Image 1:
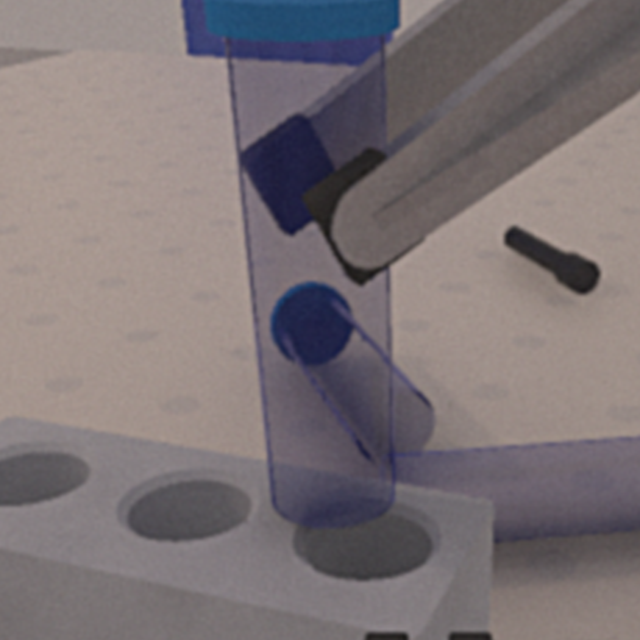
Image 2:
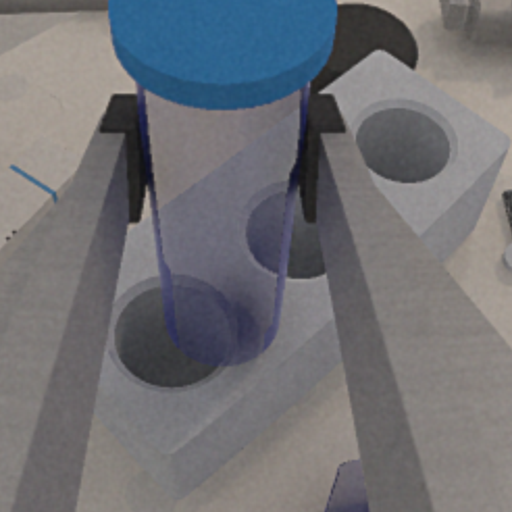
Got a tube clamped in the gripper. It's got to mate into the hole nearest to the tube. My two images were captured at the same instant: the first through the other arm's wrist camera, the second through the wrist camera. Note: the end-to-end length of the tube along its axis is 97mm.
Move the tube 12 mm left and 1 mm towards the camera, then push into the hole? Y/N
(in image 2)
Yes. It's already straight, so go ahead.
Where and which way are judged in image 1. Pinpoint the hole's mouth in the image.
(367,537)
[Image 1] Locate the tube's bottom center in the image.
(333,499)
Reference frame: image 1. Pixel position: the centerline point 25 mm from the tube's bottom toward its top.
(327,394)
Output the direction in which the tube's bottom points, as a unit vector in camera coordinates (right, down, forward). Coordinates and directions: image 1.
[0.00, 0.83, 0.56]
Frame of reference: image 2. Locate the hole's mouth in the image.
(171,331)
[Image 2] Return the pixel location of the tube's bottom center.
(222,316)
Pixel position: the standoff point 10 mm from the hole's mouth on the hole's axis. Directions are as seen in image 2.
(169,312)
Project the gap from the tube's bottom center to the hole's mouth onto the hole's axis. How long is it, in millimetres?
4 mm
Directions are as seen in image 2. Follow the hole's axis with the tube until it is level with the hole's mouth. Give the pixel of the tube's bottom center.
(222,323)
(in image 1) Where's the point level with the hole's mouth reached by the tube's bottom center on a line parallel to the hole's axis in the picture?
(334,514)
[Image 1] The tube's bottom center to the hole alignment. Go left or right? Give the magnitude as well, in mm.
7 mm right
